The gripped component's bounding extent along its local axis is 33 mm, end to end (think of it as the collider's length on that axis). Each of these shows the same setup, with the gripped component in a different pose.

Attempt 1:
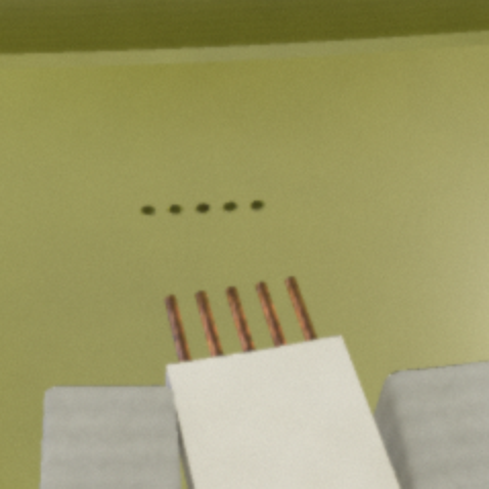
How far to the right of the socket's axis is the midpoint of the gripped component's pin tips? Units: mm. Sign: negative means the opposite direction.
1.5
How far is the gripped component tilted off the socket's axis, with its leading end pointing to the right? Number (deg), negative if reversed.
-7

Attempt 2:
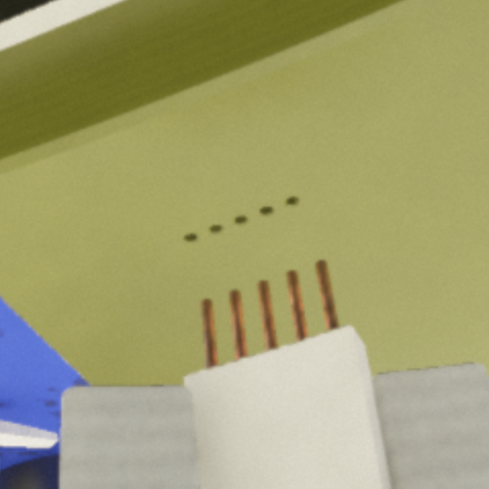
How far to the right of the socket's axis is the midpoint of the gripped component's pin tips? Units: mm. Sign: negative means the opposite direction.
0.9
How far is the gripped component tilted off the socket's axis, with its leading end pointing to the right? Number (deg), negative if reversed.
2

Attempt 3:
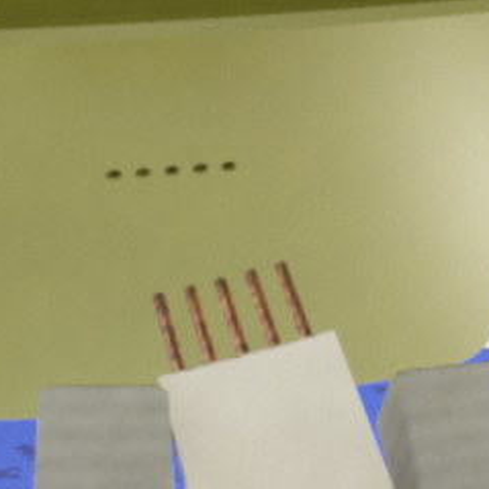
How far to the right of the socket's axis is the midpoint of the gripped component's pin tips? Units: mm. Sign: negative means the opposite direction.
2.3
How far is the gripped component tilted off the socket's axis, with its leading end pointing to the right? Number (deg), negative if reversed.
-6

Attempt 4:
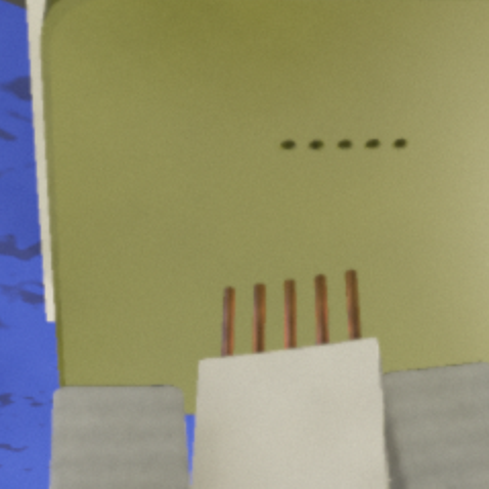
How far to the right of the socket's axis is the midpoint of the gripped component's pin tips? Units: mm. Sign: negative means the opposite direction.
-6.4
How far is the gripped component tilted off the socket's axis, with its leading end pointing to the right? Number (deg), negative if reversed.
4

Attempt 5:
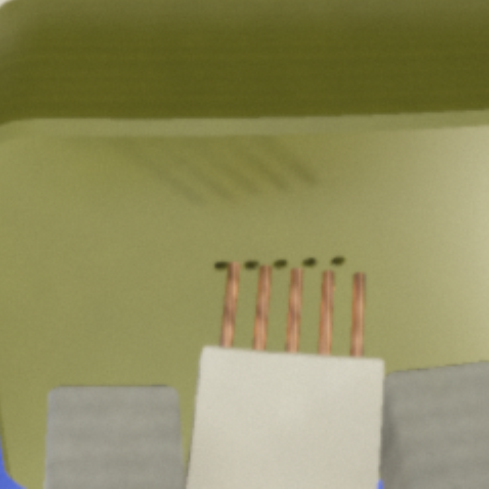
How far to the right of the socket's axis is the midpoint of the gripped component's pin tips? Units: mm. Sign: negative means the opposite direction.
1.3
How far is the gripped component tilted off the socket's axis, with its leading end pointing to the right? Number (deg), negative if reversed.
12

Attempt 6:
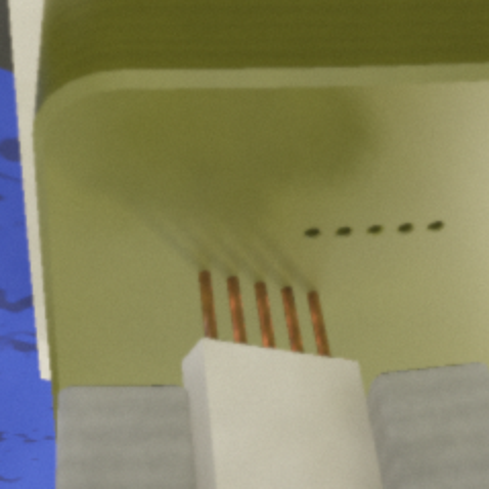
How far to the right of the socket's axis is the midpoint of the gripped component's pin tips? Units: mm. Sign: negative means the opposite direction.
-9.8
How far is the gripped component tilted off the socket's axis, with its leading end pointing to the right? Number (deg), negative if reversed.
-2
